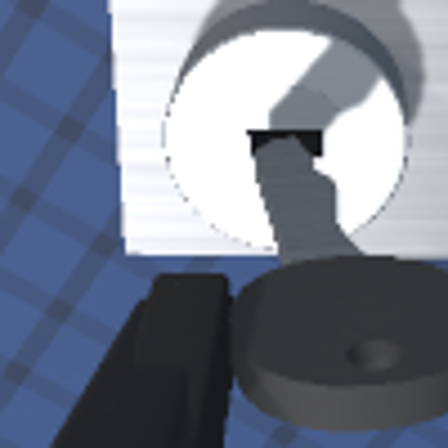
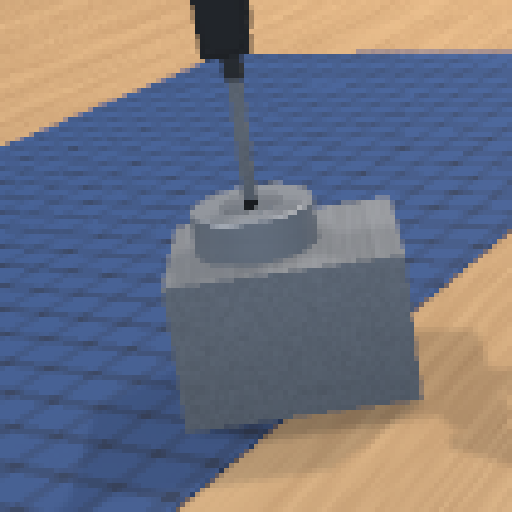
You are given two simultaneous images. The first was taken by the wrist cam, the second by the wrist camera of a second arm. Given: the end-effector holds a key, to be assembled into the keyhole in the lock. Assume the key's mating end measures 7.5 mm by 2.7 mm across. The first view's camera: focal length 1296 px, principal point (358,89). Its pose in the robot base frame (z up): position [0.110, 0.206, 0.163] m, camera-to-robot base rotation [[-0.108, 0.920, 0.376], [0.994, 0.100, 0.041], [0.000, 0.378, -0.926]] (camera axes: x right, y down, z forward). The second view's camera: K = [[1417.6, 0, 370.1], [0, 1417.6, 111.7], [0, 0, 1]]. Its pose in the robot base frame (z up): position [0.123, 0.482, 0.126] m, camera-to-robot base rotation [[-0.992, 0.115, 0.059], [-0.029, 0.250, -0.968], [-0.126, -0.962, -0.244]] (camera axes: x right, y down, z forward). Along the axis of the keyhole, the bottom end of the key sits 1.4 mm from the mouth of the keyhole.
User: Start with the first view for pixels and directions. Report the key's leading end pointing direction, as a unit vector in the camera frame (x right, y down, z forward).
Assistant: [-0.20, -0.34, 0.92]

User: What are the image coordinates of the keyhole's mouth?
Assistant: (286,143)

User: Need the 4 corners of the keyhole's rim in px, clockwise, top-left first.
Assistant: (247,128), (325,129), (325,158), (247,157)

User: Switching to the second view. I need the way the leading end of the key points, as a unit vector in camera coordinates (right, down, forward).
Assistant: [0.07, 0.90, 0.43]

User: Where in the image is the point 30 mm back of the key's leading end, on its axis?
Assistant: (232,63)

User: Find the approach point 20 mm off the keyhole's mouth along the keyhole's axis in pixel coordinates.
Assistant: (236,109)

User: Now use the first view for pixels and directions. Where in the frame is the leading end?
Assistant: (285,150)

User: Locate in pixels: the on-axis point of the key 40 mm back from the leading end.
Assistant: (364,353)

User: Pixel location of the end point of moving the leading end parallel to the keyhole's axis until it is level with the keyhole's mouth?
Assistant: (286,144)

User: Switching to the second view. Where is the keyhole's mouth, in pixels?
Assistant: (251,203)

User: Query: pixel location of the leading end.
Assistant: (249,197)

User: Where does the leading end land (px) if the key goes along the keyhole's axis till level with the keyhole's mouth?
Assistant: (250,203)

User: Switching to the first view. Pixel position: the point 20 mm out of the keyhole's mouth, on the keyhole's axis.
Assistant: (275,236)
